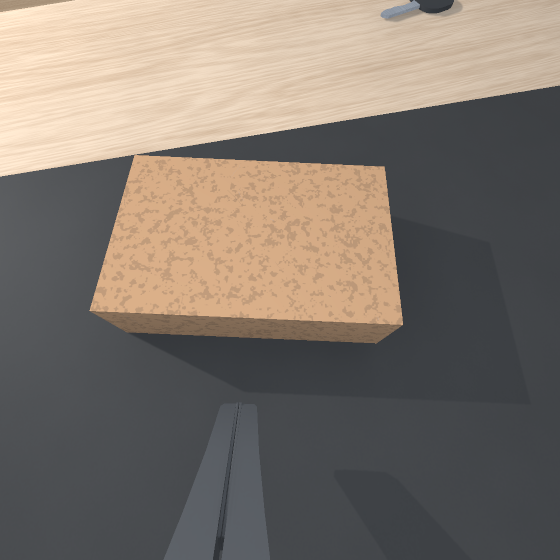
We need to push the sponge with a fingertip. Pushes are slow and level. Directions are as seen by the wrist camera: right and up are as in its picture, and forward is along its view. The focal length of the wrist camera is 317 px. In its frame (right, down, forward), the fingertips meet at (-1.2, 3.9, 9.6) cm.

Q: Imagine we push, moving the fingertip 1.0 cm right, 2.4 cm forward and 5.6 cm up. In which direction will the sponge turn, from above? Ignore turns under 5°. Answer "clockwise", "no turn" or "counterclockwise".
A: counterclockwise

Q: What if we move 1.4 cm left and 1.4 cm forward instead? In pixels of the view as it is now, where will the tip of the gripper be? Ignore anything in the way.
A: (203, 393)

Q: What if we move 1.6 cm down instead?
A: (239, 463)

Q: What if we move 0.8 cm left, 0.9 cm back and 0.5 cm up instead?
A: (206, 402)
